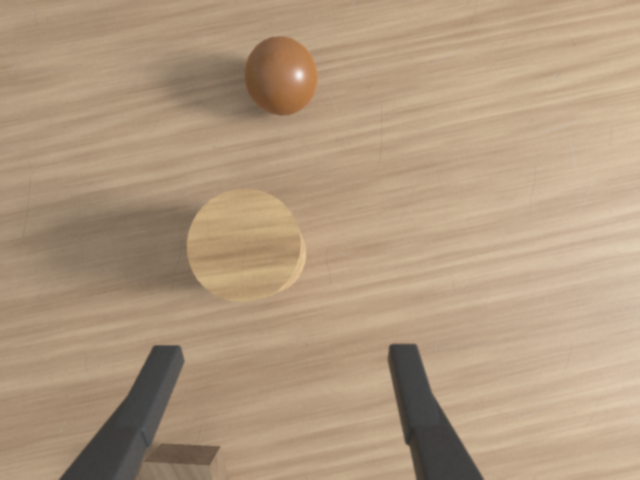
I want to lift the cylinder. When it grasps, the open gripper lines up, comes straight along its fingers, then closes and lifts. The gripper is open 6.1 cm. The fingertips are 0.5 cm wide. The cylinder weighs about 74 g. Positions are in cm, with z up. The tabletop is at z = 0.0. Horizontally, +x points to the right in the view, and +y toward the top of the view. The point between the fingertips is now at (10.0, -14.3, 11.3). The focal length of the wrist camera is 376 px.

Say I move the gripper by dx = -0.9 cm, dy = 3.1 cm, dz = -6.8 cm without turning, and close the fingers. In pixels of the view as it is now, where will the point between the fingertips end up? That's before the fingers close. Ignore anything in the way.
(280, 259)

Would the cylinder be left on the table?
Yes
